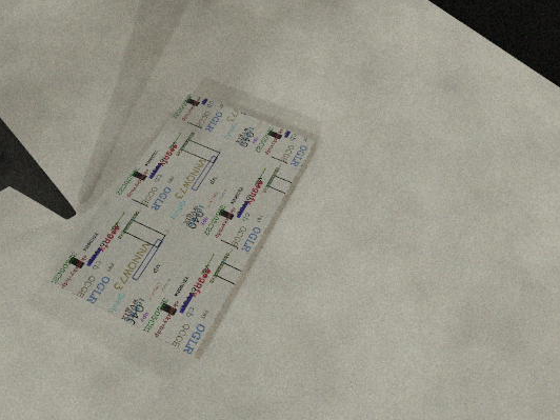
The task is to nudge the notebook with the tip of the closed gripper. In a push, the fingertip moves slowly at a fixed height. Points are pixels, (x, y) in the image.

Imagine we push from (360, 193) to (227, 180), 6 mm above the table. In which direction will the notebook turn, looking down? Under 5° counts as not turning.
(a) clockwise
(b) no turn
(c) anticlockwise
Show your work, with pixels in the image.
In the image, it goes mostly left.
The center of mass is at (194, 211).
The push's line passes above the center of mass.
Pushing left, above the center of mass, turns it counterclockwise.
Answer: c
